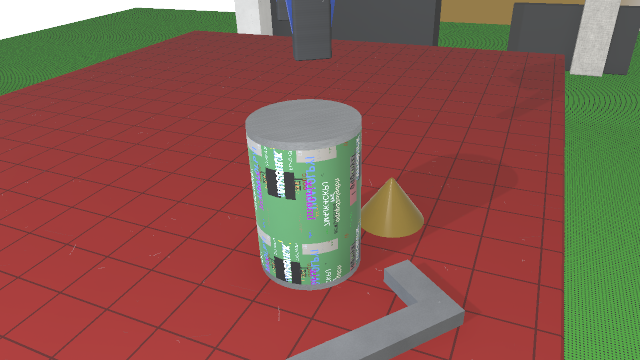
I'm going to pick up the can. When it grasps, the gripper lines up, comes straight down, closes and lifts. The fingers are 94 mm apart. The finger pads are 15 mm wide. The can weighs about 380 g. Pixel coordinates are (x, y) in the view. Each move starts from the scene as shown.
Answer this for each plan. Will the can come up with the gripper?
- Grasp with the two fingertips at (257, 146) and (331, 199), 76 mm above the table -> Yes
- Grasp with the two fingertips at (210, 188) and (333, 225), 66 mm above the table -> No
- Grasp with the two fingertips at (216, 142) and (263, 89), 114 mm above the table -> No
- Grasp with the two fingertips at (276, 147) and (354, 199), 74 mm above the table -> Yes
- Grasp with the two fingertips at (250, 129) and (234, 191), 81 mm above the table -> No
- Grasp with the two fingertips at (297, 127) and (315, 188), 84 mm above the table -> Yes
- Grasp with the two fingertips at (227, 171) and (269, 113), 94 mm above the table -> No
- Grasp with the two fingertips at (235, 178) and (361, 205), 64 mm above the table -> Yes
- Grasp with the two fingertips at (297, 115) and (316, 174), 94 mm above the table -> Yes
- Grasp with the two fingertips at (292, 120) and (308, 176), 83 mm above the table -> No
